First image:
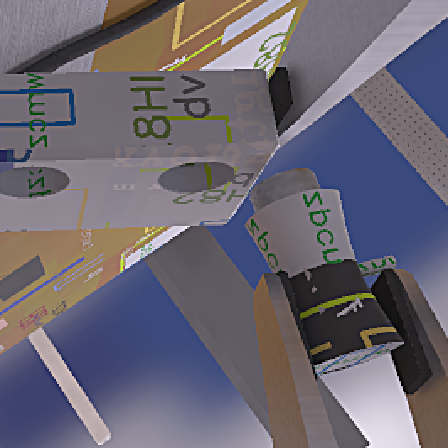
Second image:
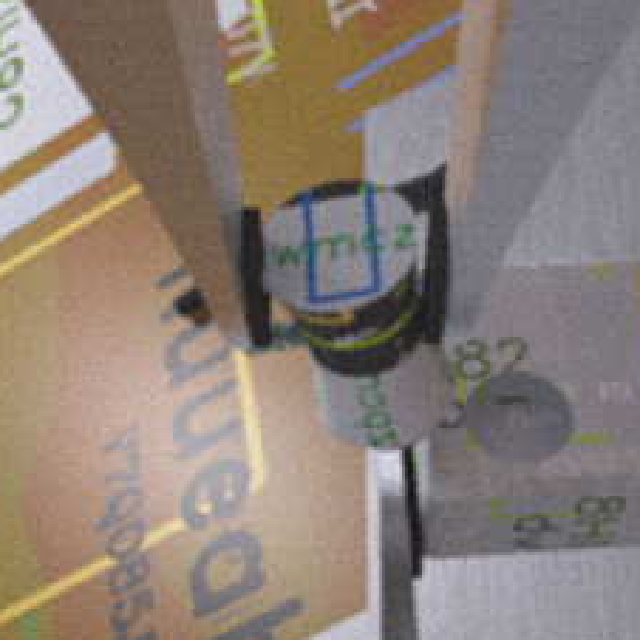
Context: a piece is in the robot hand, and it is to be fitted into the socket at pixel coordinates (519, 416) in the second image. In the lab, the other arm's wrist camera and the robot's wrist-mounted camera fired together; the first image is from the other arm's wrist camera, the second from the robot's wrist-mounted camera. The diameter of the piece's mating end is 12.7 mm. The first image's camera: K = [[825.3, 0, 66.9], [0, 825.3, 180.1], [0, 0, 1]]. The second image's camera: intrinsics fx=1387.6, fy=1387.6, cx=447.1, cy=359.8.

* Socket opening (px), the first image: (196, 177)
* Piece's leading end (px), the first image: (280, 183)
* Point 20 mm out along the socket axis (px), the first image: (209, 280)
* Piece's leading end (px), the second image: (393, 410)
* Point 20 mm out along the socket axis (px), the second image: (534, 320)
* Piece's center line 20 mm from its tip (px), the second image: (362, 320)
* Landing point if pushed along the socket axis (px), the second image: (392, 416)
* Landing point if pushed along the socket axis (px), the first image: (279, 177)
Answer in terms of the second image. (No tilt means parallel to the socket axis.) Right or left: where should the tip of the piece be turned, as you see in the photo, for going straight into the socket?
left
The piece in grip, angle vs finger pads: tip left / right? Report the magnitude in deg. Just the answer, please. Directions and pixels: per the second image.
Right, 11°
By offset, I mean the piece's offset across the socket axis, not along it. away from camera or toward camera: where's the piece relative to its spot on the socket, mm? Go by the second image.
toward camera, 1.8 mm
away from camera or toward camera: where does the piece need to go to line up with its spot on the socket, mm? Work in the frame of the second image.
away from camera, 1.8 mm
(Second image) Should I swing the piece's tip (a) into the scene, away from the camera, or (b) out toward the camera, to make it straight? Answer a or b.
b
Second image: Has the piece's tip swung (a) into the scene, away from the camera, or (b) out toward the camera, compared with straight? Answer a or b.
a
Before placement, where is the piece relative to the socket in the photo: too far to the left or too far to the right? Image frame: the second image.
It's too far to the left.
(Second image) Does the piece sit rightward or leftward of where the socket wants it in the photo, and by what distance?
Leftward, 16.2 mm
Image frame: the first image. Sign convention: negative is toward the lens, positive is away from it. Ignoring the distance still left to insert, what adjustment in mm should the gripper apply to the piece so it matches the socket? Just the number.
-5.8
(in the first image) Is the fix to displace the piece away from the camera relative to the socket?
No
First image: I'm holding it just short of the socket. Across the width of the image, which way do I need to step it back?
To the left.
